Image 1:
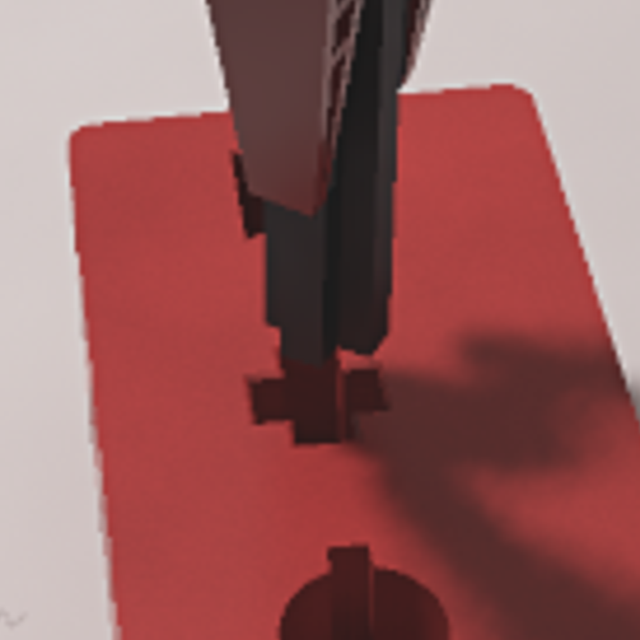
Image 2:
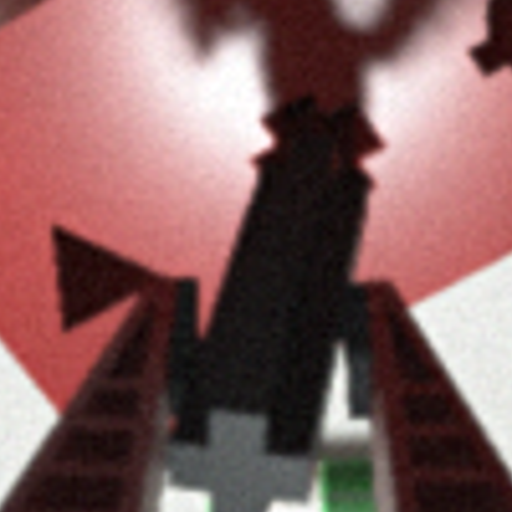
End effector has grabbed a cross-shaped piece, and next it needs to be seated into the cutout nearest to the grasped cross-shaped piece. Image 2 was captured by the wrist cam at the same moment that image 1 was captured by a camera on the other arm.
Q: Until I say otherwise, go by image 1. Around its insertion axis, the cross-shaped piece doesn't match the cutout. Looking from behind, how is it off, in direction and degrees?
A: Clockwise by 34°

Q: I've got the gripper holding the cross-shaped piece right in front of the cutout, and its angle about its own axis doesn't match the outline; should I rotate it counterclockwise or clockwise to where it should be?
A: Rotate it 34° counterclockwise.

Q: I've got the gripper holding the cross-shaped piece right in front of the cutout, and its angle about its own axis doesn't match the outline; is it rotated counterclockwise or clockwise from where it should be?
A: It's rotated 34° clockwise from where it should be.

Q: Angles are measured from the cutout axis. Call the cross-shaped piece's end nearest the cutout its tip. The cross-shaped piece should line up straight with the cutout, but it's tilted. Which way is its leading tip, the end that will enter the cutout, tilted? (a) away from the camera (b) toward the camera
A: b

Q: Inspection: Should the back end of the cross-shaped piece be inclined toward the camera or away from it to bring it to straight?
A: The back end should be inclined 6° toward the camera.

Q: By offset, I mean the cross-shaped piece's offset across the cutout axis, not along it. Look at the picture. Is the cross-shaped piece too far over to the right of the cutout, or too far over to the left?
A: right

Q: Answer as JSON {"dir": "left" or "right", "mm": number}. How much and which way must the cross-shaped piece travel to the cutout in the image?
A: {"dir": "left", "mm": 1.3}

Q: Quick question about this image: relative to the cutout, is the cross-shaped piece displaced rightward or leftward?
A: It's displaced rightward.
